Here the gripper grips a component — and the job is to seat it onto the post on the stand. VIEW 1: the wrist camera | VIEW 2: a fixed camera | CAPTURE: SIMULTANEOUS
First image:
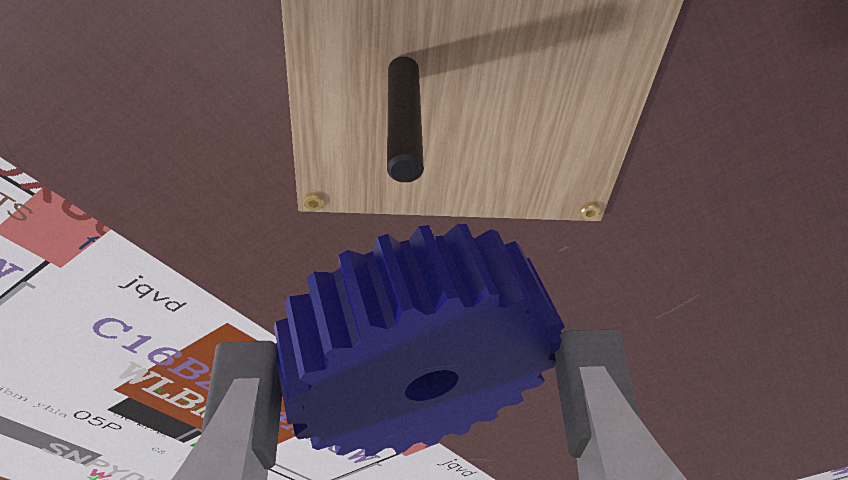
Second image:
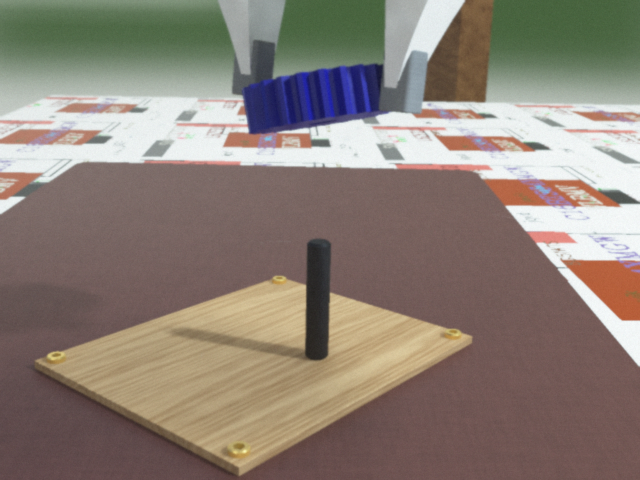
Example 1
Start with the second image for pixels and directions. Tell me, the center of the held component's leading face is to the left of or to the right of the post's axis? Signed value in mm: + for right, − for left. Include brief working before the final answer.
Leading end at (322, 122), post at (319, 241)
Gap along the axis ≈ 41.7 mm
Pushed straight on, it lands at (320, 240)
Its miss has a component of 0.9 px right
Scale that way ≈ 2.84 px/mm
Offset = 0.9 / 2.84 = 0.3 mm
=> 0.3
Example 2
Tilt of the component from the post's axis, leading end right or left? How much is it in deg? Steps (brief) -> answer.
Leading end at (322, 122)
10 mm back along its center line: (318, 93)
If it were straight, that would be at (323, 92)
The difference has a component of 5.3 px left
At about 2.98 px/mm, that's 5.3 / 2.98 = 1.8 mm
Its rear end leans asin(1.8 / 10) = 10° that way, so its leading end points right
=> right, 10 degrees
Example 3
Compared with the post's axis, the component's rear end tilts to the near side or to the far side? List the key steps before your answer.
If it were straight, the component would be seen about 82° from end-on
It's seen about 93° from end-on
Its rear end leans 93 - 82 = 11° to the far side, so its leading end points to the near side
=> far side
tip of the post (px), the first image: (405, 171)
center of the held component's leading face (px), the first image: (408, 317)
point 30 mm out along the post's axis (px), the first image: (407, 268)
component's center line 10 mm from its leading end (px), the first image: (423, 362)
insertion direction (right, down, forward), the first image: [-0.03, -0.72, 0.69]
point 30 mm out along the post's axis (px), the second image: (320, 157)
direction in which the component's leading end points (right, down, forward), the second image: [0.16, 0.98, 0.09]
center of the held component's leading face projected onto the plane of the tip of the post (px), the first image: (405, 173)
